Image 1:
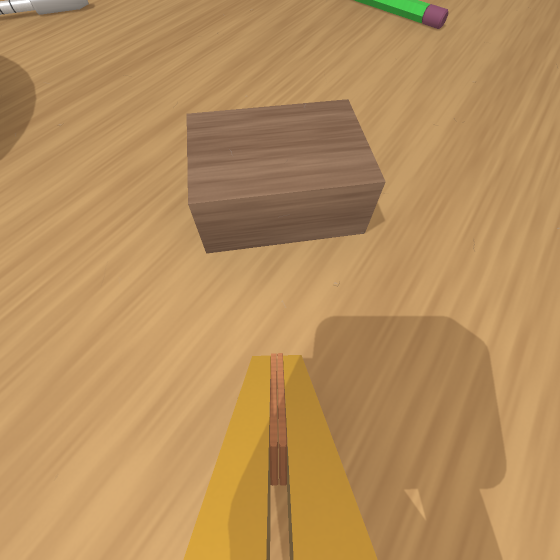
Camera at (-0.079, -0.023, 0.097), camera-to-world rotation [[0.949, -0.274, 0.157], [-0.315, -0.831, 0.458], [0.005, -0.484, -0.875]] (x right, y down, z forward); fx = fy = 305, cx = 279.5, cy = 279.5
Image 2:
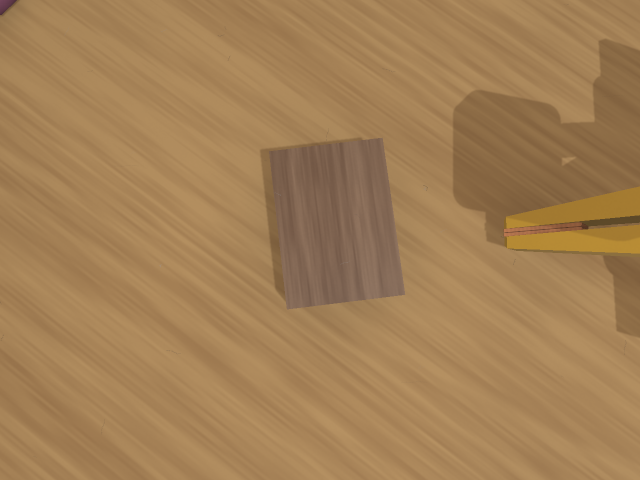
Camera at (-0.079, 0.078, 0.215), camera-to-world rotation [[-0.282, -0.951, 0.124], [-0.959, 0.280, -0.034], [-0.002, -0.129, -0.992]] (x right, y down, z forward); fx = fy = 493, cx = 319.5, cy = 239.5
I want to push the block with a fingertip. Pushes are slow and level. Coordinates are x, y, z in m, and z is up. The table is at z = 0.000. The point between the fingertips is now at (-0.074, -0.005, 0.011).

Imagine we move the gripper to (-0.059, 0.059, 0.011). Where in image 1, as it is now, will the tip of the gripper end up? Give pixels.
(262, 195)

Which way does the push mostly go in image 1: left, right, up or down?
up

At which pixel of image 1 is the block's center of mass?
(278, 175)

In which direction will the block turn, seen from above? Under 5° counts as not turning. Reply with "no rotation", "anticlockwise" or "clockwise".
clockwise
